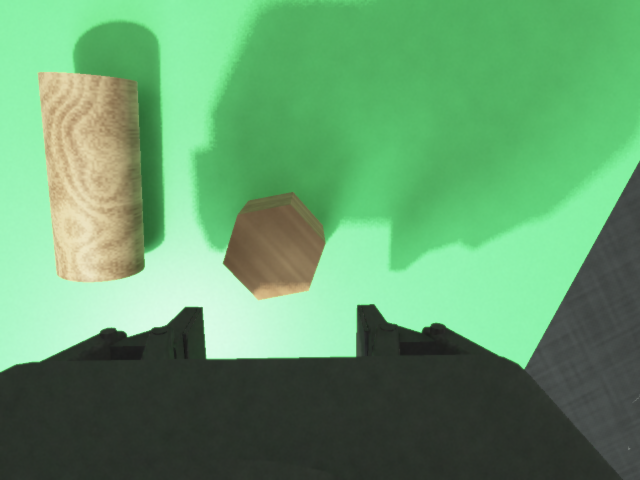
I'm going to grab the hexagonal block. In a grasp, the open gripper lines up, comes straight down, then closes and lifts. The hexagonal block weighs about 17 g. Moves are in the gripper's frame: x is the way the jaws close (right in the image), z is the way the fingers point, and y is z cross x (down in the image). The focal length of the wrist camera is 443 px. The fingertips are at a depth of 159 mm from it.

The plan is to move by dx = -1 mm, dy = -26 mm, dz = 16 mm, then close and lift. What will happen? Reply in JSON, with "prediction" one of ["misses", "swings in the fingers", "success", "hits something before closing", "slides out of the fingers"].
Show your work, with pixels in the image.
Open fingertips: (208, 252) and (351, 251)
Their height above the table: 24 mm
Way in: clear.
The fingers overlap it by 7 mm from their tips.
Width at the pads: 36 mm
Once gripped, the pads press on it head-on.
Weight: about 17 g
Center of mass: (276, 242), 1 mm horizontally from the middle of where it's gripped
The pads can hold that.
Answer: {"prediction": "success"}
